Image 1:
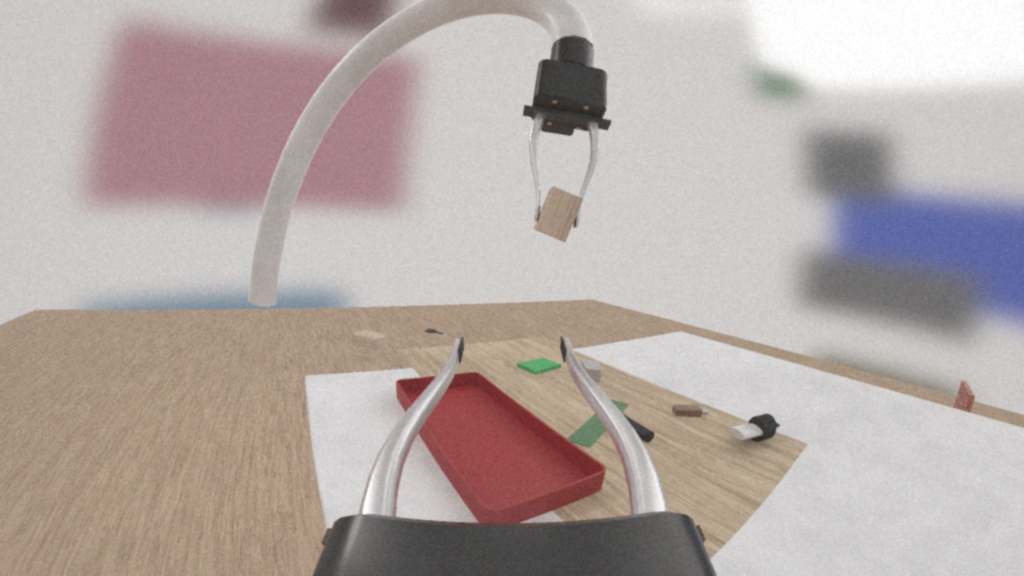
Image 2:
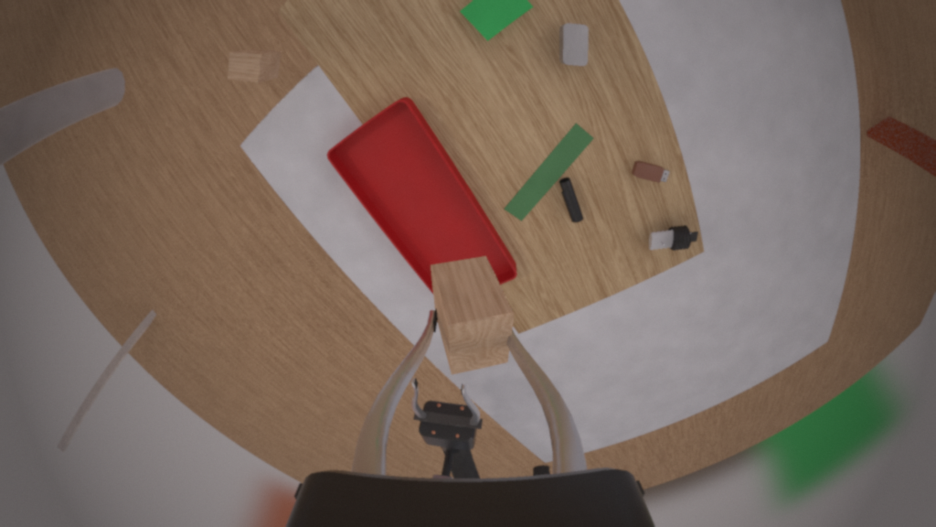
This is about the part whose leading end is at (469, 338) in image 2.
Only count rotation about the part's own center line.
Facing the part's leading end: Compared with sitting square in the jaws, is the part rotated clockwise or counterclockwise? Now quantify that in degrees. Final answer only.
clockwise, 14 degrees

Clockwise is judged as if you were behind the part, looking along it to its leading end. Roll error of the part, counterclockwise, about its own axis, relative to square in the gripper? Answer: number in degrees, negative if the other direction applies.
14

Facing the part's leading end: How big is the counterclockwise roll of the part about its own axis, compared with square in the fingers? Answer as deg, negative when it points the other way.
-14
